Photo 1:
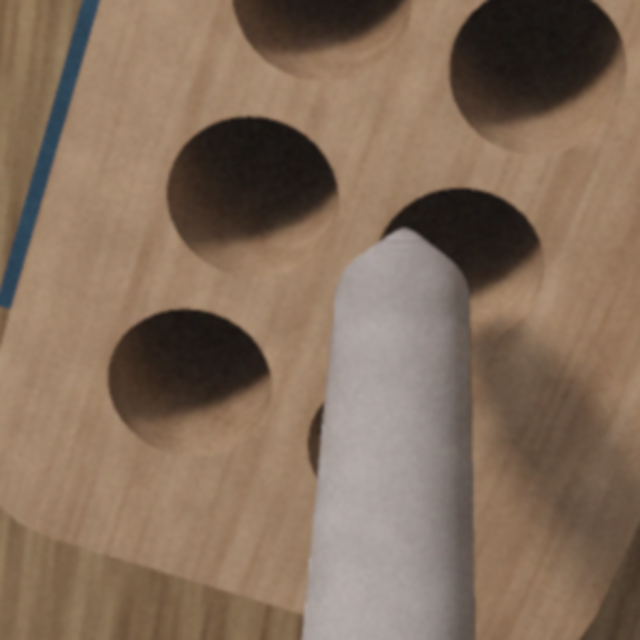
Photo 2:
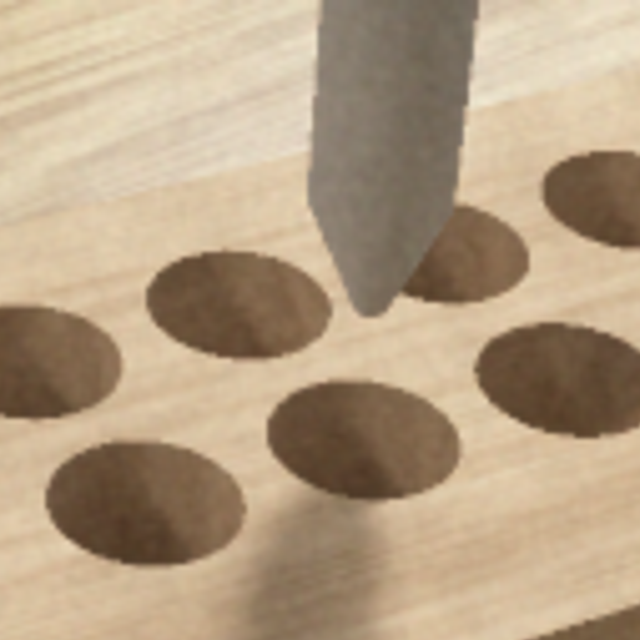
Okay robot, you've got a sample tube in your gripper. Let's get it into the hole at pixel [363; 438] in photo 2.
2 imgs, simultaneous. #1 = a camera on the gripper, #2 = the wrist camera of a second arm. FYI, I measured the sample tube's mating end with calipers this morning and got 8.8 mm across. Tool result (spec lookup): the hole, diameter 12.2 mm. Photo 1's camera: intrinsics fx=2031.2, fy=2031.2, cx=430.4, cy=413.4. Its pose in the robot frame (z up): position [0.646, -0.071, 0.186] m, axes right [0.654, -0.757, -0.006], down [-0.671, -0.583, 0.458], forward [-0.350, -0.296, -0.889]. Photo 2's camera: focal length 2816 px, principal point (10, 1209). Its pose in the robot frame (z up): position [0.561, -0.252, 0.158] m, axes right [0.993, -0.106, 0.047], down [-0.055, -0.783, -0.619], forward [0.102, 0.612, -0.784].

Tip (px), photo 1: (404, 243)
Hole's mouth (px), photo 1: (459, 267)
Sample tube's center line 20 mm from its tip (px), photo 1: (398, 403)
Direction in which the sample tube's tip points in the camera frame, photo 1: [0.01, -0.55, 0.83]
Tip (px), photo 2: (370, 306)
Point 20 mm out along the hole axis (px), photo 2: (414, 144)
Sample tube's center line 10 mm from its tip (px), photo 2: (384, 166)
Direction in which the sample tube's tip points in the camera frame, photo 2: [0.03, 0.56, 0.83]
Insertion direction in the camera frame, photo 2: [-0.05, 0.62, 0.78]
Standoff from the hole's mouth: 5.7 mm
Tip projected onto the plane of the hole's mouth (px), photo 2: (357, 384)
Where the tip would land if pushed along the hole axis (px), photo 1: (406, 212)
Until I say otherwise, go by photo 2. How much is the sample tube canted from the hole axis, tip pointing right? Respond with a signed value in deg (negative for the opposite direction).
3
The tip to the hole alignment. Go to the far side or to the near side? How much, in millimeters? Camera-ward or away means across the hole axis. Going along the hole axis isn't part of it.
5.6 mm to the near side
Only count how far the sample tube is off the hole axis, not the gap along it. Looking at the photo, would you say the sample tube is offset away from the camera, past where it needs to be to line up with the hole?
Yes
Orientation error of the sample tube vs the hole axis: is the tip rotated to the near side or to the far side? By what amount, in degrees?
5° to the far side
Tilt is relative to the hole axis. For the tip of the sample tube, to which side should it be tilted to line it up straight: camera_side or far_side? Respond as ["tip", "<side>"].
["tip", "camera_side"]
